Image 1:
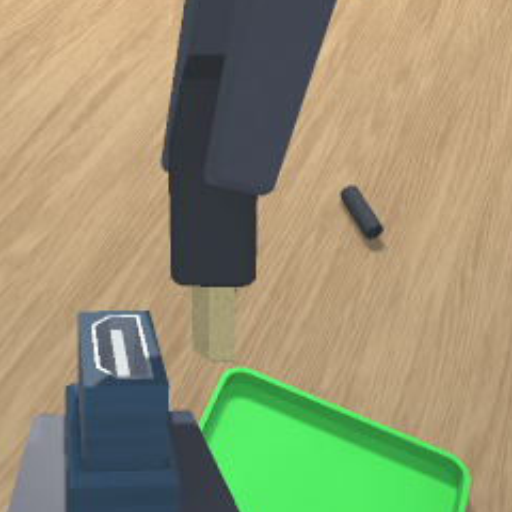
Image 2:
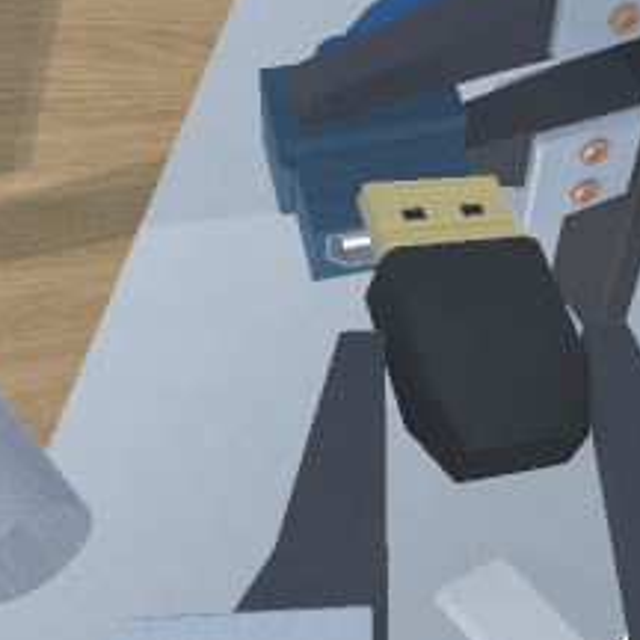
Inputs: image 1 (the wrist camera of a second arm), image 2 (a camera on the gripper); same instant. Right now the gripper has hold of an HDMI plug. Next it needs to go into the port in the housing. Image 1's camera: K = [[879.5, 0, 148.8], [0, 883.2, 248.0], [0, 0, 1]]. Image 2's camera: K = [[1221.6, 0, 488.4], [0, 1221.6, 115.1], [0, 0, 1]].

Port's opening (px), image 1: (119, 345)
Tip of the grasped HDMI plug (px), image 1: (215, 330)
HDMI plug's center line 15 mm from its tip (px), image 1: (215, 202)
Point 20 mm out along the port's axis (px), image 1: (123, 172)
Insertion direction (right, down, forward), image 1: [-0.03, 0.94, 0.35]
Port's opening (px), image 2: (397, 241)
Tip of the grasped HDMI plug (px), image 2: (424, 191)
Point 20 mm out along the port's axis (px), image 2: (447, 402)
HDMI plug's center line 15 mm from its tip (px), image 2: (470, 318)
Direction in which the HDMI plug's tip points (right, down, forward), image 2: [-0.32, -0.74, 0.59]
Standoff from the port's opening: 2.4 mm
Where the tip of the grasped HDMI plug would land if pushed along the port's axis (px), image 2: (418, 174)
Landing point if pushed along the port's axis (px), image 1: (214, 350)
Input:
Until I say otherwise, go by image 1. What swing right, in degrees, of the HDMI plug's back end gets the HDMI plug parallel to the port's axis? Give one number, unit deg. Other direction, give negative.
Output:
4
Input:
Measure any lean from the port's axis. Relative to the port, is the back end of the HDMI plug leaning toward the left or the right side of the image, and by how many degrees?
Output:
Toward the left side, 4 degrees
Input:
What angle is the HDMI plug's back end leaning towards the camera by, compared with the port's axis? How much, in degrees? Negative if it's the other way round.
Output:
3
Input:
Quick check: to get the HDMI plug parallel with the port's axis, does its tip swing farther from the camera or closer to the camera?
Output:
Closer
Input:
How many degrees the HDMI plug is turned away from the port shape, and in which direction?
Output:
12° clockwise
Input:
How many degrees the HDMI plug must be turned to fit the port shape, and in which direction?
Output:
12° counterclockwise
